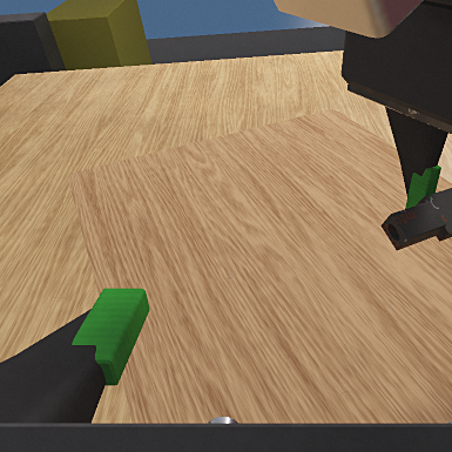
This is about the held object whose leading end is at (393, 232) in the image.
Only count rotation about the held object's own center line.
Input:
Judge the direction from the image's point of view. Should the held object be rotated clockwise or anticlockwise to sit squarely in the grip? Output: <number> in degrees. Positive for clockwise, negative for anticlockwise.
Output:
-29
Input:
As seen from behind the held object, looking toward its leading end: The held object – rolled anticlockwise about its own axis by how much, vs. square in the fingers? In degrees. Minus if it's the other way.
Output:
29
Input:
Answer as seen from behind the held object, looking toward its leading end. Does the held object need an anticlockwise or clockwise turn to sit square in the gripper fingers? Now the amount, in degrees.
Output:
Clockwise, 29 degrees
